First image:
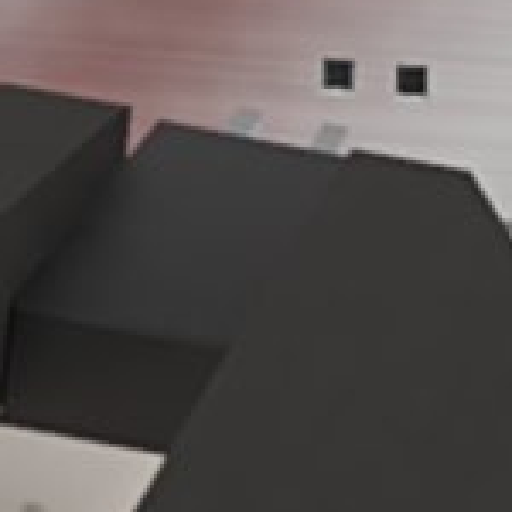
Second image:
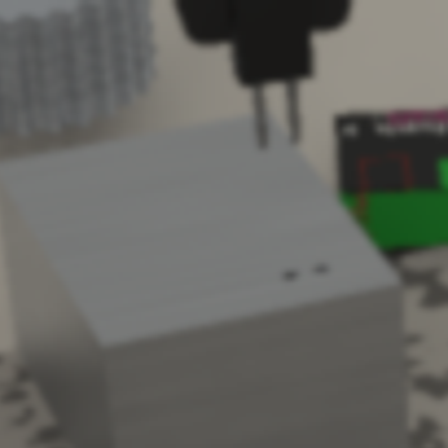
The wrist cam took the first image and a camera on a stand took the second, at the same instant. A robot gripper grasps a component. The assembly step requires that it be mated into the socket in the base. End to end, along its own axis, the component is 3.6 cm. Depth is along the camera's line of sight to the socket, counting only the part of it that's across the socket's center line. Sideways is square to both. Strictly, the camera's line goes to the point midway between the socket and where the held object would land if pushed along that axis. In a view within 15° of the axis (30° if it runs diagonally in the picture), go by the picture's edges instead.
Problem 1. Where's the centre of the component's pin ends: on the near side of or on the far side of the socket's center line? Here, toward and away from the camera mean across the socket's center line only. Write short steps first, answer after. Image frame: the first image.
The first image: tip at (292, 129), socket at (373, 79)
The second image: tip at (279, 144), socket at (306, 270)
Let g be the gap along the axis, d the offset away from the first image's camera, and s the offset to the right in the first image
s ≈ -3.1 mm
In the first image it looks 4.7 mm out along the axis: 0.36 g + 0.93 d + 0.03 s = 4.7
In the second image it looks 18.6 mm out along the axis: 0.88 g - 0.47 d - 0.06 s = 18.6
Solving: g = 19.6 mm, d = -2.4 mm
So: Near side
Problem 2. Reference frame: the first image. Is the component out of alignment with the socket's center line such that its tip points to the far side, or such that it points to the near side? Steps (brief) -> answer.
If it were straight, the component would be seen about 23° from end-on
It's seen about 21° from end-on
Its back end leans 23 - 21 = 2° to the near side, so its tip points to the far side
So: Far side
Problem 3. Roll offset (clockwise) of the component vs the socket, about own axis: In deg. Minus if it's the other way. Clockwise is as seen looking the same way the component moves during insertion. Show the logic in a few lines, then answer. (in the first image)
Across its tip, its midline runs from (237, 118) to (347, 139)
Matched to the socket, that would run from (236, 124) to (347, 133)
So it's rolled about 7° clockwise
So: 7
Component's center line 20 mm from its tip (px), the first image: (214, 252)
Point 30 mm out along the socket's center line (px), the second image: (294, 85)
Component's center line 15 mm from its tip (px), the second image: (271, 46)
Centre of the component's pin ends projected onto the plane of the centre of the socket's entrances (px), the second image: (287, 262)
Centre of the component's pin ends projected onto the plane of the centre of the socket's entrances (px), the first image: (348, 28)
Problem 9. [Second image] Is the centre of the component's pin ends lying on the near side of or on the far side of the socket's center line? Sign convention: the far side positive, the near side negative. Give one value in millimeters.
2.8
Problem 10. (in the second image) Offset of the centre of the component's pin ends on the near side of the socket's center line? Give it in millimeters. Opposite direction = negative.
-2.8
